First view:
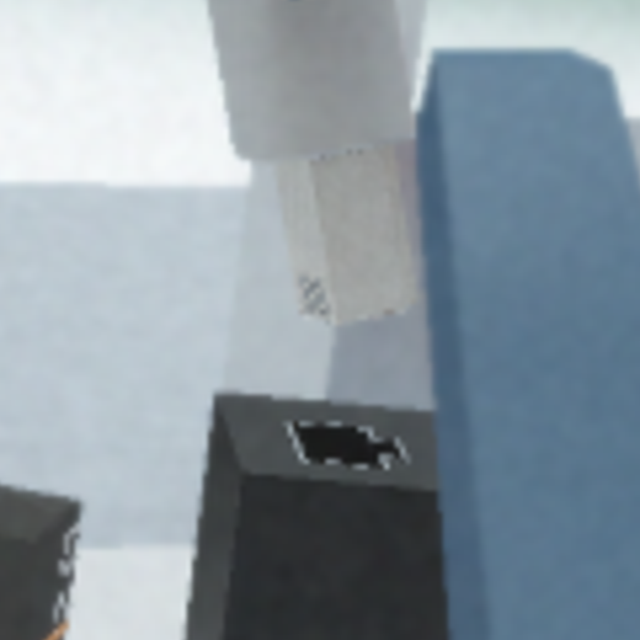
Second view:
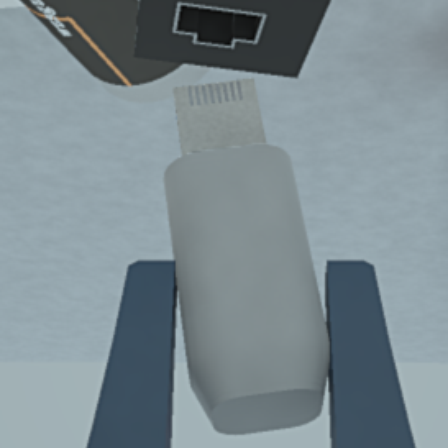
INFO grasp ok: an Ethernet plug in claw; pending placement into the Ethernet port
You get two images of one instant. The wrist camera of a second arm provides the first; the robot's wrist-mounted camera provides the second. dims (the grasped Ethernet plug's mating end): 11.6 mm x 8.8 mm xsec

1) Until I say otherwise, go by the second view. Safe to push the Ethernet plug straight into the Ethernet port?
No. Tilt the Ethernet plug's tail end 10° to the left and 15° further from the camera, pivoting on its tip. Turn it 10° clockwise, as seen from its tail end. Then slide it straight in.
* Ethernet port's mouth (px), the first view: (336, 444)
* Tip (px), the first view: (352, 313)
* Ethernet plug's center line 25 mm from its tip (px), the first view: (306, 38)
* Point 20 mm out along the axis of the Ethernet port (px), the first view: (364, 230)
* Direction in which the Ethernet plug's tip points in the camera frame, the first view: [0.18, 0.98, 0.11]
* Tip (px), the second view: (214, 97)
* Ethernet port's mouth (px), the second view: (218, 23)
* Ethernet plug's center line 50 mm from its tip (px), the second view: (266, 408)
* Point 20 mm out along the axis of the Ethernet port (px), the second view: (211, 146)
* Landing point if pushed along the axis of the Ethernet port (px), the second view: (218, 22)
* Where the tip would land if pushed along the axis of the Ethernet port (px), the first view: (335, 444)
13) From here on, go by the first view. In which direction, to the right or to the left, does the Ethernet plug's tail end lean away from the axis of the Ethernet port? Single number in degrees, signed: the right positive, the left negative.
-17
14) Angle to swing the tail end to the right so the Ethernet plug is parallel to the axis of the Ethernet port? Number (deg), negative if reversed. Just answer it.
+17
